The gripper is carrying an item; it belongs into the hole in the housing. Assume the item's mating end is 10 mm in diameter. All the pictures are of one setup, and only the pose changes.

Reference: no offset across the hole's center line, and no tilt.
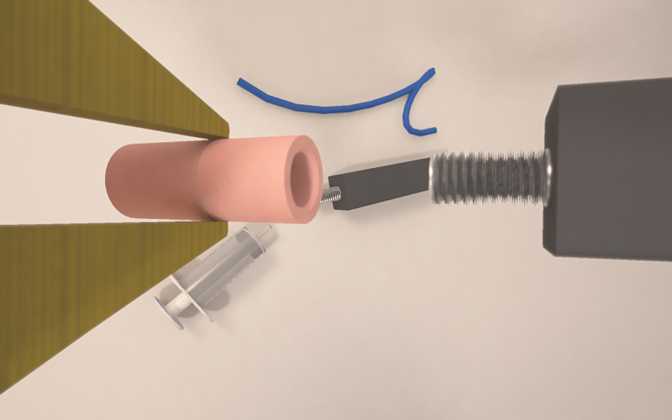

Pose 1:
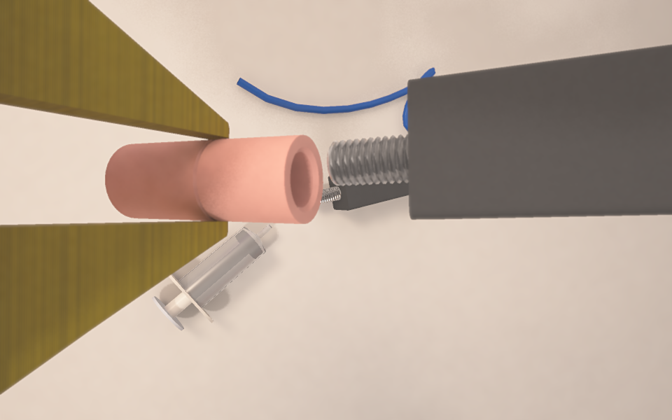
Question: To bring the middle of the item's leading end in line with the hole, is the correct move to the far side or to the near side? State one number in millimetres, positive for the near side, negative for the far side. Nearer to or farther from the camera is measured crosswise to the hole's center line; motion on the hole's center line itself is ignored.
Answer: +7.0
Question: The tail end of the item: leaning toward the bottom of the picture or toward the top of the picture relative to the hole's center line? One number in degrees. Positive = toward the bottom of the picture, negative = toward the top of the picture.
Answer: -2
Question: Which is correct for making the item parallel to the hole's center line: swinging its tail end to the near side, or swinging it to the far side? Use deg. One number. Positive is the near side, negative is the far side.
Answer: -2
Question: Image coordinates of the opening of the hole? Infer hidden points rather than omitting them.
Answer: x=305, y=179
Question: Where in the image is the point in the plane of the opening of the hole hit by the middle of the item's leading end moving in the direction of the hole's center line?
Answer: x=319, y=164

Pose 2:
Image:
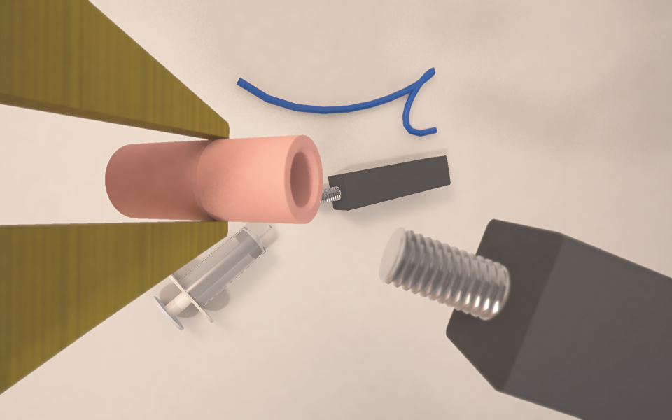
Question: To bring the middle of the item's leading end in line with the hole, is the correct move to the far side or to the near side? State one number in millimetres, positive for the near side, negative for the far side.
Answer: -10.7
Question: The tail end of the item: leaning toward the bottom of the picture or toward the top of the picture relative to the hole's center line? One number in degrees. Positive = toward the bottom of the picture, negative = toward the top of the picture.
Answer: +19
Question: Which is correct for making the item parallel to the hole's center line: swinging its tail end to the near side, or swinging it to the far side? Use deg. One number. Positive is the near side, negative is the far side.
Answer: +28
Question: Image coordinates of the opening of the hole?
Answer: x=305, y=179
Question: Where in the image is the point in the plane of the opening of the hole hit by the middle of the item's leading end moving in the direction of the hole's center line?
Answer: x=278, y=247

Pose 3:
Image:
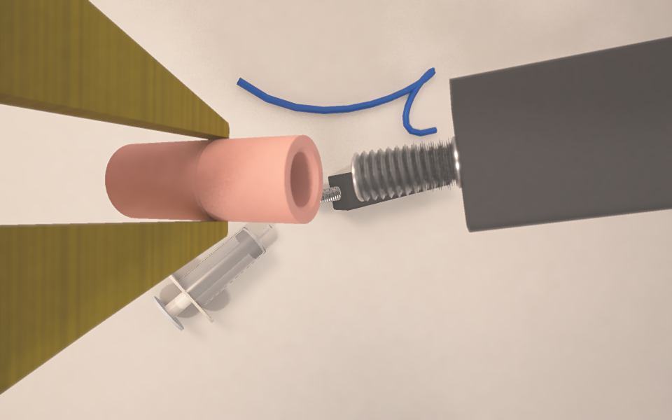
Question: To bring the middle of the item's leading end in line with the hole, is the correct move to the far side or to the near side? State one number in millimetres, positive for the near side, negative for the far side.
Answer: -0.4
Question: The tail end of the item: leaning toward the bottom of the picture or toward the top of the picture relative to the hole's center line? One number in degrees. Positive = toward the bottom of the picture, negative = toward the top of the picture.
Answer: -8
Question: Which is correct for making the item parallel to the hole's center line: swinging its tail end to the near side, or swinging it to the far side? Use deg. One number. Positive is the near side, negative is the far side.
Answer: +6
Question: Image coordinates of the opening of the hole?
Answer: x=305, y=179
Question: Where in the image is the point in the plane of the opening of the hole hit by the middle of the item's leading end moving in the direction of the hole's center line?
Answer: x=304, y=177

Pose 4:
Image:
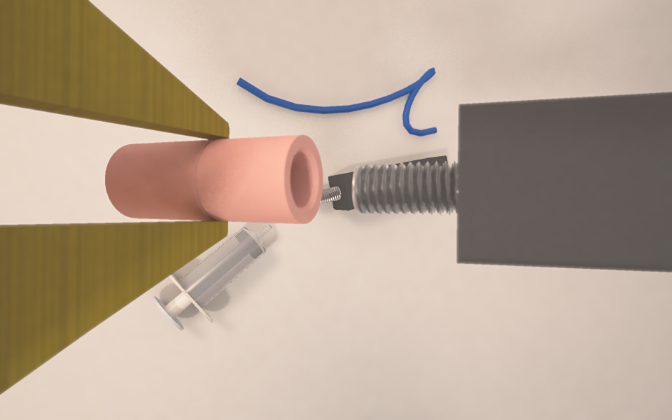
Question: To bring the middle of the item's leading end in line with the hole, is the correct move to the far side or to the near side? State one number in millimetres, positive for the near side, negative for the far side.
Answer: -1.2
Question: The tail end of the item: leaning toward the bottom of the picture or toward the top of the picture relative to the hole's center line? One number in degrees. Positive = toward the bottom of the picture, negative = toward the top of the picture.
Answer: 0
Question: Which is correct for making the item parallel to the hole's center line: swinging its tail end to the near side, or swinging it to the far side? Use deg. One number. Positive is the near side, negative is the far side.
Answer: +2
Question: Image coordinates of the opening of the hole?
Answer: x=305, y=179
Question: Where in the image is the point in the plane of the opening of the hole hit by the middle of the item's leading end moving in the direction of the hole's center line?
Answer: x=302, y=188

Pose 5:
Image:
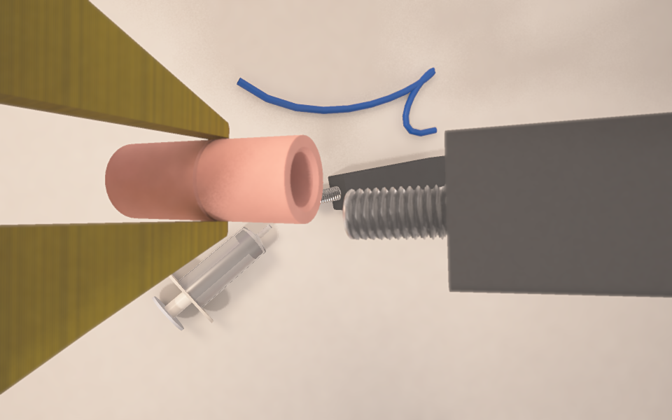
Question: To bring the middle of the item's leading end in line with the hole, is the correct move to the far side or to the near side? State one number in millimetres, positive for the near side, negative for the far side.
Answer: -2.5
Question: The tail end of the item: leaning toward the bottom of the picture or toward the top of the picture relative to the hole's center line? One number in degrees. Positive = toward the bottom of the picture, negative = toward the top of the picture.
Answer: -3
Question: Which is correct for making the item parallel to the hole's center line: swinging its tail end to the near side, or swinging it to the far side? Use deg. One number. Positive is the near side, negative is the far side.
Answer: +1
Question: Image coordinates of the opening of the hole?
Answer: x=305, y=179
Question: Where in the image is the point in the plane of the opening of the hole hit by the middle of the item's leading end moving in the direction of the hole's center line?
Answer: x=299, y=213

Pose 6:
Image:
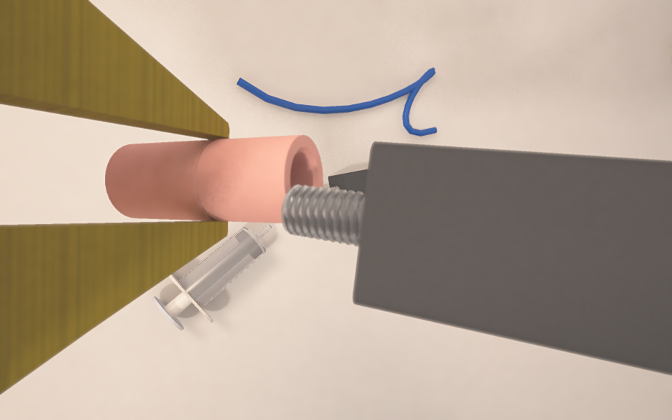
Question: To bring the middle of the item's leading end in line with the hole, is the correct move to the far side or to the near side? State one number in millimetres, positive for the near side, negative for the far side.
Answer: -6.5
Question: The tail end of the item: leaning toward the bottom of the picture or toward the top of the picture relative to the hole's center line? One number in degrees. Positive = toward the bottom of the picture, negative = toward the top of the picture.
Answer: +6
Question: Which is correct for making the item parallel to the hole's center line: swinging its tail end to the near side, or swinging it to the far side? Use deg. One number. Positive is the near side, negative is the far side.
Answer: -4
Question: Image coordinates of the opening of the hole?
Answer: x=305, y=179
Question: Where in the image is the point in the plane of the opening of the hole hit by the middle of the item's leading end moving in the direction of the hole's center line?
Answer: x=290, y=209
